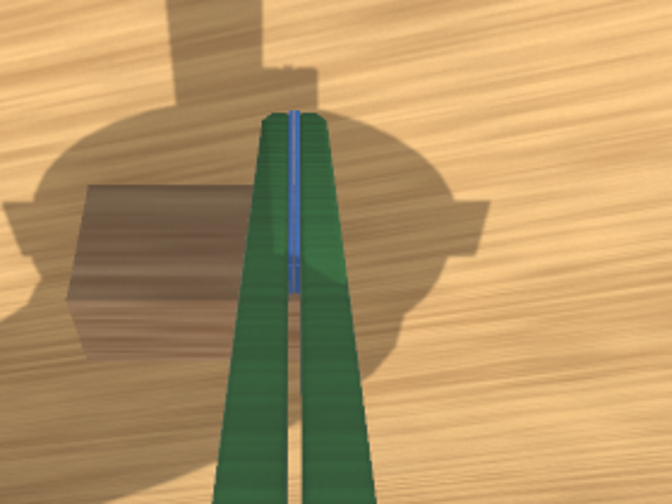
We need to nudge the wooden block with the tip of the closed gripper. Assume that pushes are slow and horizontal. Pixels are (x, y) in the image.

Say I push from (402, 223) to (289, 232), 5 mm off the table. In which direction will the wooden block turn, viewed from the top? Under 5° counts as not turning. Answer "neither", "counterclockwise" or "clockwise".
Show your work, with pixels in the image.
In the image, it goes mostly left.
The center of mass is at (201, 272). Projected to the push's height, it's at (204, 239).
The push's line passes through the center of mass.
Pushing left, through the center of mass, slides it with almost no turn.
Answer: neither
